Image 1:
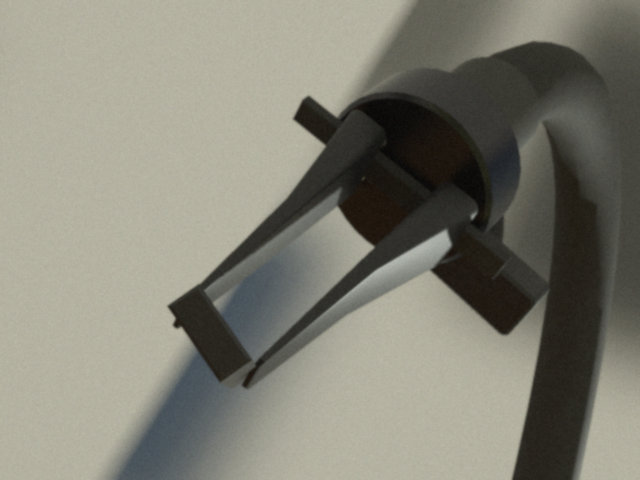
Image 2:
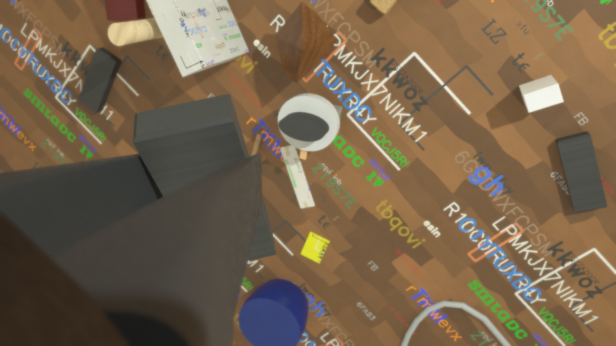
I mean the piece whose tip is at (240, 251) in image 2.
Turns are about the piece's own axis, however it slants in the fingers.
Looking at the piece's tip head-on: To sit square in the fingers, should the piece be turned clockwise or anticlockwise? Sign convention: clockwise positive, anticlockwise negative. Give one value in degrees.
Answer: -14

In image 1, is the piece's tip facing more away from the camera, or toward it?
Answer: Toward

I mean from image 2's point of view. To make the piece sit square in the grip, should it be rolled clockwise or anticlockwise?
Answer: Clockwise

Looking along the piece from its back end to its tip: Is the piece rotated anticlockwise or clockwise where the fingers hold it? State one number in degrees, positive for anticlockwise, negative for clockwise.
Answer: 14
